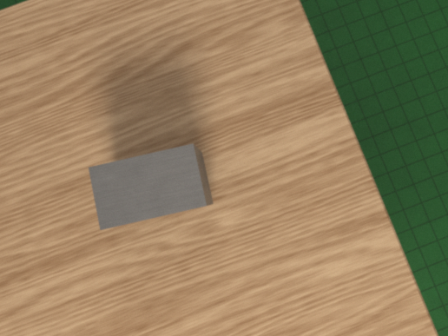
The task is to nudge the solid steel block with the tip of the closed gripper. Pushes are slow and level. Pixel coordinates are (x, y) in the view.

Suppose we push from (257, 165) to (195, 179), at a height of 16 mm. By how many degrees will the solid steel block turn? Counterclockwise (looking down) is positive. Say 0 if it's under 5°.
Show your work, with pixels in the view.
In the view, it goes mostly left.
The center of mass is at (156, 187).
The push's line passes through the center of mass.
Pushing left, through the center of mass, slides it with almost no turn.
Answer: 0
